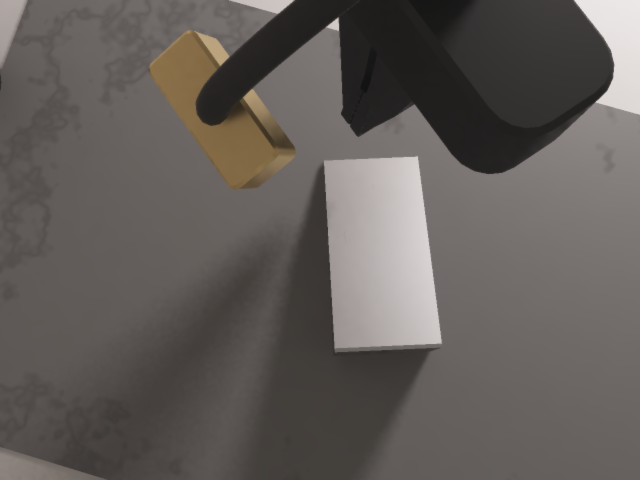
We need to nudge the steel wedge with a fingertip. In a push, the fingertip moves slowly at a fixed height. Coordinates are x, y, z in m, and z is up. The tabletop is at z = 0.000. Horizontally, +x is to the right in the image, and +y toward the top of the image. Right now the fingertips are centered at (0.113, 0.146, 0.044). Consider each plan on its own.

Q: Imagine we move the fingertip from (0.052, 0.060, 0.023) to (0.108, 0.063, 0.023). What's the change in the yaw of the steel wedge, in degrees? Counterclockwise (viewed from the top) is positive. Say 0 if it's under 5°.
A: 0

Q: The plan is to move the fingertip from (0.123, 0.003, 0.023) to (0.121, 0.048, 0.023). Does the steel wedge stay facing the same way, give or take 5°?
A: Yes.
